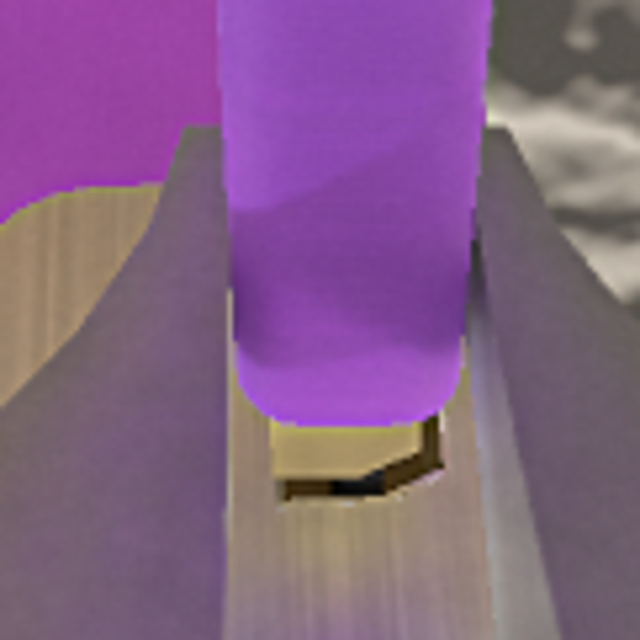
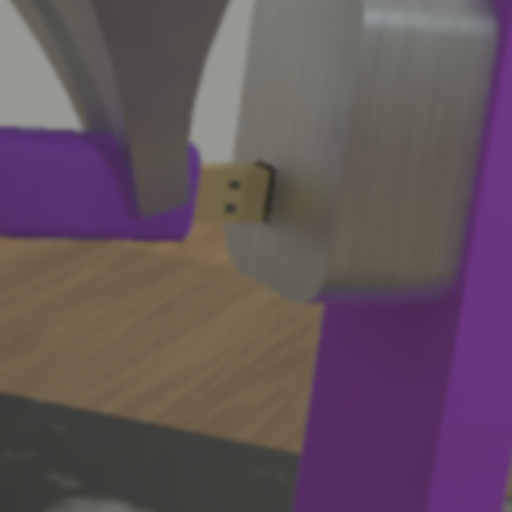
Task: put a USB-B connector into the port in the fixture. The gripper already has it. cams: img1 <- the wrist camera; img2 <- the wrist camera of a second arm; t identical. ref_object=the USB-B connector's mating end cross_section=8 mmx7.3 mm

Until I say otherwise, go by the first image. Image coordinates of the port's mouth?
(358, 411)
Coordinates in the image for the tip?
(343, 399)
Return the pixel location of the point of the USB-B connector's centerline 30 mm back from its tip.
(348, 55)
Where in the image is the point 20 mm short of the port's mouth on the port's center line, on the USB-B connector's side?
(369, 195)
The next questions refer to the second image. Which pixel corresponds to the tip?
(254, 191)
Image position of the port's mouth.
(258, 189)
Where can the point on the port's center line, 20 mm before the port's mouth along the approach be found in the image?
(135, 185)
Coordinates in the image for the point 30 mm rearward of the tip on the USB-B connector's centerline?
(66, 184)
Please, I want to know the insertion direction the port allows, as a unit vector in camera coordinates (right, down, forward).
[0.93, 0.03, 0.35]
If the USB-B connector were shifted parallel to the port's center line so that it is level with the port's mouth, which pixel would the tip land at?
(261, 191)
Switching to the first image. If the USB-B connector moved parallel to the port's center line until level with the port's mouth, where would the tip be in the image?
(343, 409)
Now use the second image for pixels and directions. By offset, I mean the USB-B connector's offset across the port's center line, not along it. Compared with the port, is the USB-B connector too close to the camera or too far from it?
Too close
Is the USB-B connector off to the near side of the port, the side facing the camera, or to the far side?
near
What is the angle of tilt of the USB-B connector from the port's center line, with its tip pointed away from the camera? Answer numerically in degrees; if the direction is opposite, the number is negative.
1
